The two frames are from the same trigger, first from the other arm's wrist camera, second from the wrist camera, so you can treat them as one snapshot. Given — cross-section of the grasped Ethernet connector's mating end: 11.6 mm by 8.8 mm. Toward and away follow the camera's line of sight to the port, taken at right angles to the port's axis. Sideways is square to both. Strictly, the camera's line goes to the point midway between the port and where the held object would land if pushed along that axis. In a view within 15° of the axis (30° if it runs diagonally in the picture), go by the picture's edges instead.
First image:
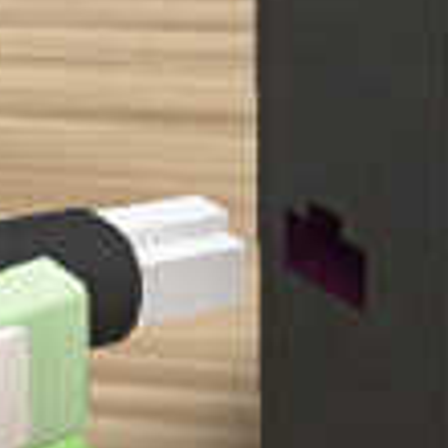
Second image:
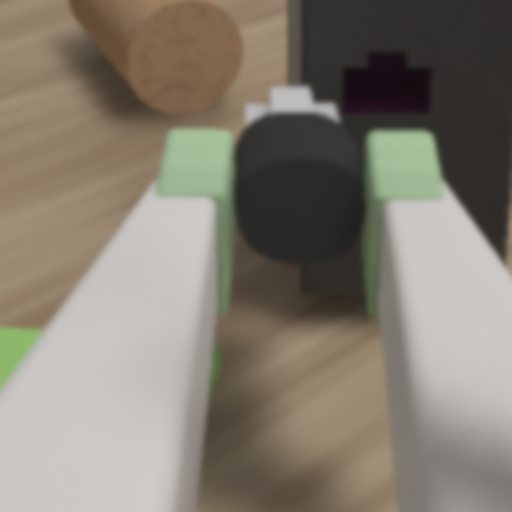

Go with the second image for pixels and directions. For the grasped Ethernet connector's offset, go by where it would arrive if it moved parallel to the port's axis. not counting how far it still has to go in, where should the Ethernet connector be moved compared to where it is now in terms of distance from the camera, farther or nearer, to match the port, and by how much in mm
nearer, 2.4 mm

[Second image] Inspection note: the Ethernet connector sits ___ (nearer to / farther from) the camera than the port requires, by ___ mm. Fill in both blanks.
Farther from, 2.4 mm

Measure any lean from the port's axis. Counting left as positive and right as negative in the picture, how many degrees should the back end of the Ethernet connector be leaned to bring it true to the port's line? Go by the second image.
3°

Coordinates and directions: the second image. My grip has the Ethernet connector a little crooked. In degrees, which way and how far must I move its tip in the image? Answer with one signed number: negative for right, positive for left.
-3°

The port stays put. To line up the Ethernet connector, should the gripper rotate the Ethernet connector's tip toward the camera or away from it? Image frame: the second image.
Rotate the tip 10° toward the camera.

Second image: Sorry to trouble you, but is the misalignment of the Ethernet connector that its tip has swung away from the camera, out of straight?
Yes

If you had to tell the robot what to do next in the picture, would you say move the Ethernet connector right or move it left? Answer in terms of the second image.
I'd say move it right.

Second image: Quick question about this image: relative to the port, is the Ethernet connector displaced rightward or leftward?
It's displaced leftward.

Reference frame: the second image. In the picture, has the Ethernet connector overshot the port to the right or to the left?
It has overshot to the left.
